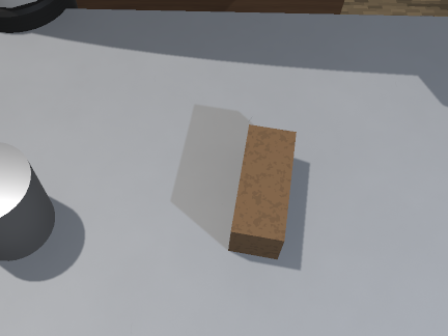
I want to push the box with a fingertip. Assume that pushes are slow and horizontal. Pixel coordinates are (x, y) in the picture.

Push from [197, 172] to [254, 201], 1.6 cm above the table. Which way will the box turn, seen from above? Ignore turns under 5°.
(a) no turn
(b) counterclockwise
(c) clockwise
b
